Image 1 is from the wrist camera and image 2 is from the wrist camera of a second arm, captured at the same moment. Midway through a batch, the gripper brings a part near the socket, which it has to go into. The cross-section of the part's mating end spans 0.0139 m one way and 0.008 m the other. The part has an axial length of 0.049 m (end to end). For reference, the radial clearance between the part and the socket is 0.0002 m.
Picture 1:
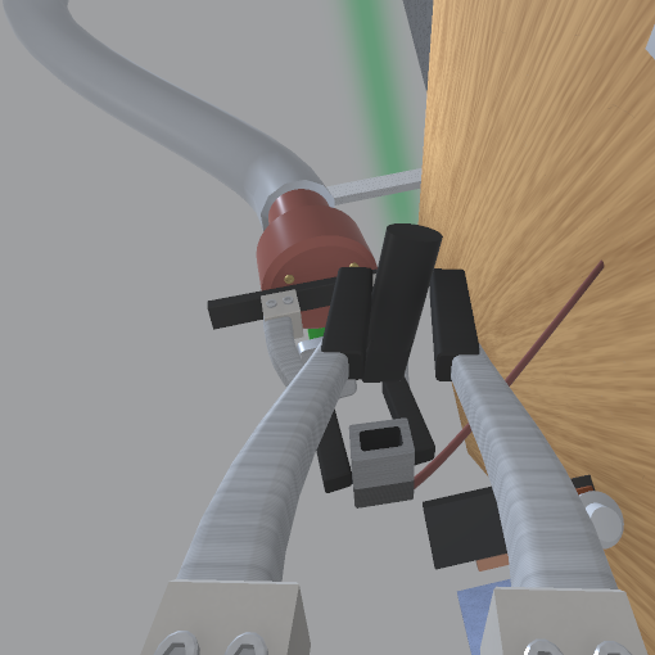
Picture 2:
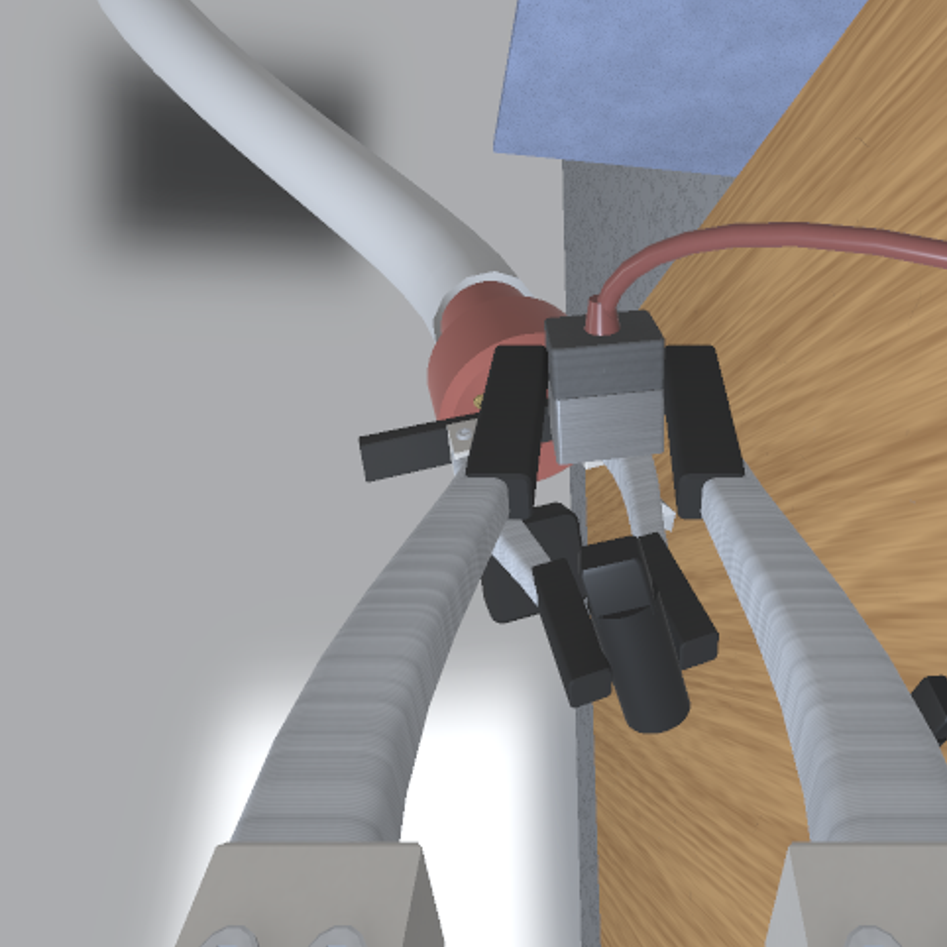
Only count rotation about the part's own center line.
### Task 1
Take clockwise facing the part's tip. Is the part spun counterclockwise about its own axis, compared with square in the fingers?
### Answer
no
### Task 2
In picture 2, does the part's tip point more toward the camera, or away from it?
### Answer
toward
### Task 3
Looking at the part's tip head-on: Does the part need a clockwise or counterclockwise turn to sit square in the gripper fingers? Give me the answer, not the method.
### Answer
counterclockwise
